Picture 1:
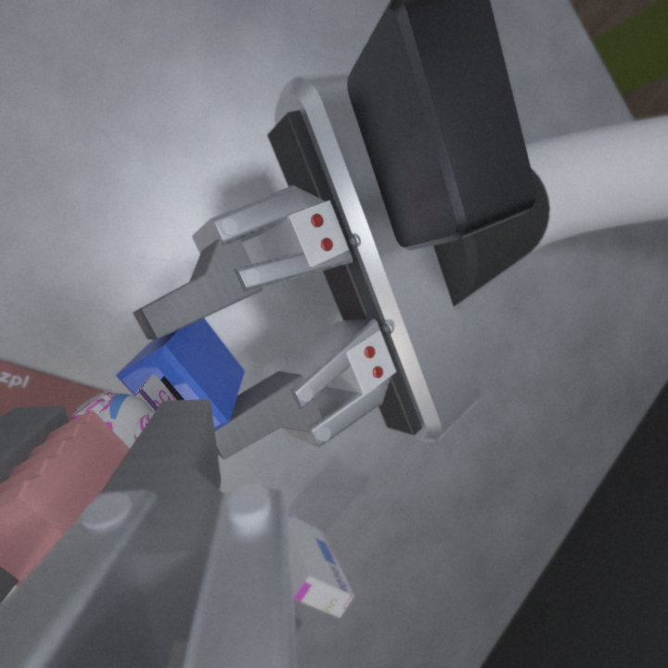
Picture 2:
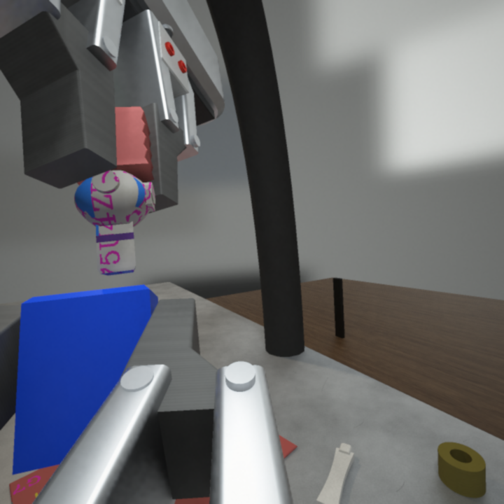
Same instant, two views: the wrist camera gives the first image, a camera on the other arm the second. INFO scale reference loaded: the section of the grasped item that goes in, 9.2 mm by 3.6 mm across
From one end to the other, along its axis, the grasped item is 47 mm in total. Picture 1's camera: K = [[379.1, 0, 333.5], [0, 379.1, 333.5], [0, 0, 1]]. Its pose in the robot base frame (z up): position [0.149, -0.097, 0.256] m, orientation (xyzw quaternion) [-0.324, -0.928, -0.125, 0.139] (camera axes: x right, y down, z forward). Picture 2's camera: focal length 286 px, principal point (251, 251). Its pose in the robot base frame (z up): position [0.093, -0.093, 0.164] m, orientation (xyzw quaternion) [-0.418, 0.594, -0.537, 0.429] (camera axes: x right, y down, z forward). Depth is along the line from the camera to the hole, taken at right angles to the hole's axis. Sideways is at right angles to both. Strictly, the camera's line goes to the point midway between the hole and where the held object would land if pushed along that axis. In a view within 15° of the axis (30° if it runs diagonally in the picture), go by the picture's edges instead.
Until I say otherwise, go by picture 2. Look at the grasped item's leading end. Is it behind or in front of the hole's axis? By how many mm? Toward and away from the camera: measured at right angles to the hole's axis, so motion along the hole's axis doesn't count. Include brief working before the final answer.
Picture 2: tip at (119, 272), hole at (106, 292)
Picture 1: tip at (160, 389), hole at (170, 395)
Let g be the gap along the axis, d the offset away from picture 2's camera, and s the offset to the right in picture 2
s ≈ 3.1 mm
In picture 2 it looks 4.9 mm out along the axis: 0.99 g - 0.16 d = 4.9
In picture 1 it looks -0.1 mm out along the axis: 0.55 g + 0.83 d - 0.13 s = -0.1
Solving: g = 4.5 mm, d = -2.6 mm
So: 2.6 mm in front

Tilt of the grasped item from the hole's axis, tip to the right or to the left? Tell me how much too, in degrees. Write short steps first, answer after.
Tip at (119, 272)
20 mm back along its center line: (115, 202)
If it were straight, that would be at (116, 202)
The difference has a component of 1.7 px to the left
At about 4.02 px/mm, that's 1.7 / 4.02 = 0.4 mm
Its rear end leans asin(0.4 / 20) = 1° that way, so its tip points to the right
So: 1° right
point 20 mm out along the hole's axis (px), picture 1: (139, 441)
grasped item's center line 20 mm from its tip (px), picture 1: (127, 438)
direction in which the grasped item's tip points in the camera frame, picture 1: [-0.10, -0.35, 0.93]
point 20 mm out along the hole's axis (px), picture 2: (104, 220)
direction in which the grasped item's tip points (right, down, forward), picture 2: [0.16, 0.96, -0.24]
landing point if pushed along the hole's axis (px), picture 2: (119, 290)
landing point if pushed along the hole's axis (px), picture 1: (166, 381)
